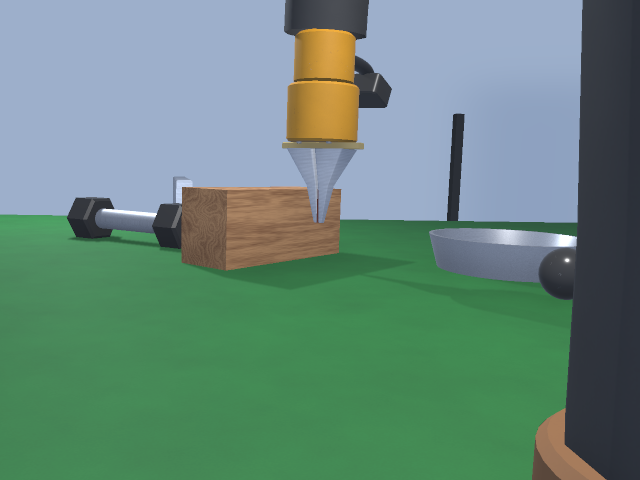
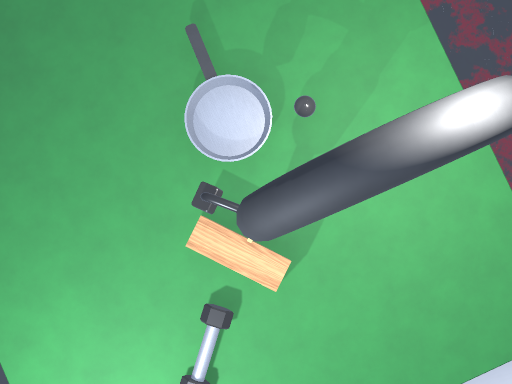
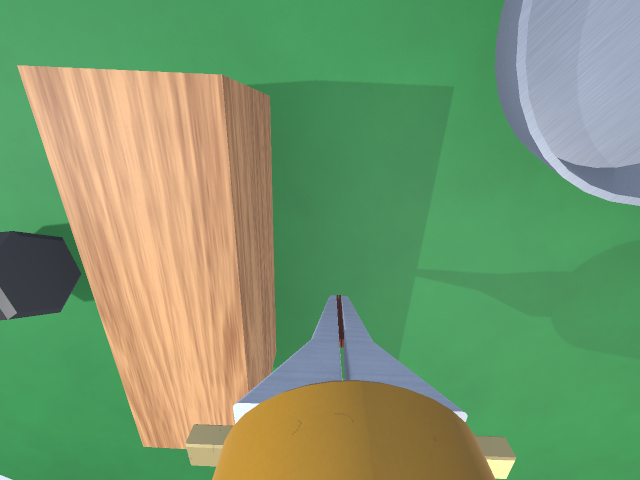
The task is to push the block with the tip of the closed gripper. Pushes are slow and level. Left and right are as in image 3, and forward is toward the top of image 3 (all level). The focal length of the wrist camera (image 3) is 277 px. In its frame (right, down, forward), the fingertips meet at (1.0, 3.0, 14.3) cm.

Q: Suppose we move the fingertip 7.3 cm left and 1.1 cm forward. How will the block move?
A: It slides along with almost no turn.

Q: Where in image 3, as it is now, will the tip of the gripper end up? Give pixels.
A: (195, 278)

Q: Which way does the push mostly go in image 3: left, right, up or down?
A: left

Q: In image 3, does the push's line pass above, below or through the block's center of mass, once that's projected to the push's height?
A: Through it
